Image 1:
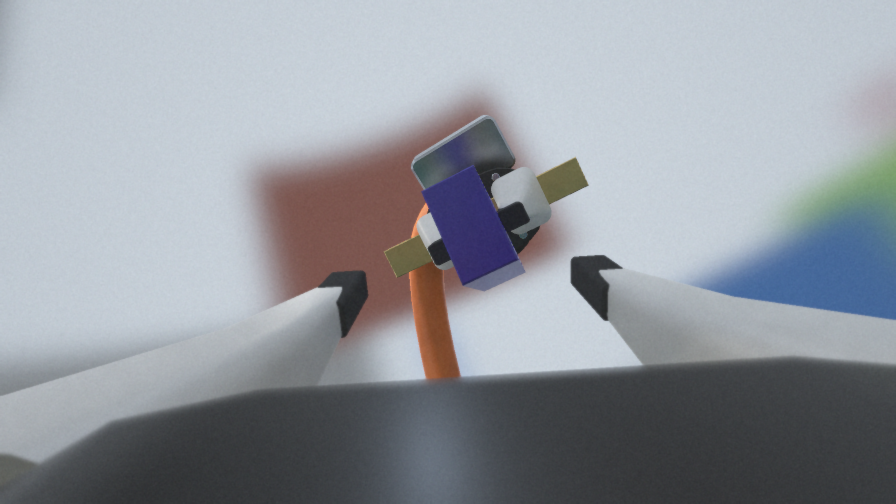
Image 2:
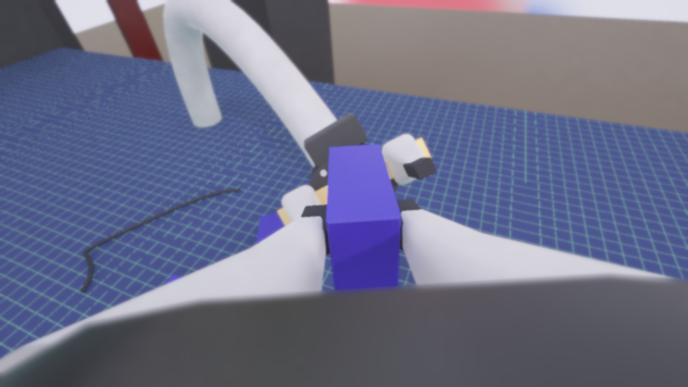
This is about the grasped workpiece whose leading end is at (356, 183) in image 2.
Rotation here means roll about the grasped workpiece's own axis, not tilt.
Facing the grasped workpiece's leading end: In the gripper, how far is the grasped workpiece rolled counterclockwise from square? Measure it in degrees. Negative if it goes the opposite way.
0
